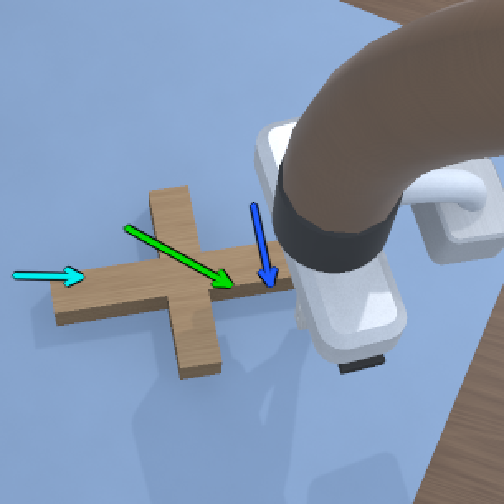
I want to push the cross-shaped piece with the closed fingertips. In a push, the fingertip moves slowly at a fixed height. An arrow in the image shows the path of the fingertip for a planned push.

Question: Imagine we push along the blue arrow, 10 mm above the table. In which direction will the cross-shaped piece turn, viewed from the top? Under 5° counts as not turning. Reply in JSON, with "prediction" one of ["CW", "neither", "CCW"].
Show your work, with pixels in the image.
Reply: The push goes from (253, 205) to (270, 283).
In the image, it goes mostly down.
The center of mass is at (184, 280).
The push's line passes right of the center of mass.
Pushing down, right of the center of mass, turns it clockwise.
Answer: {"prediction": "CW"}
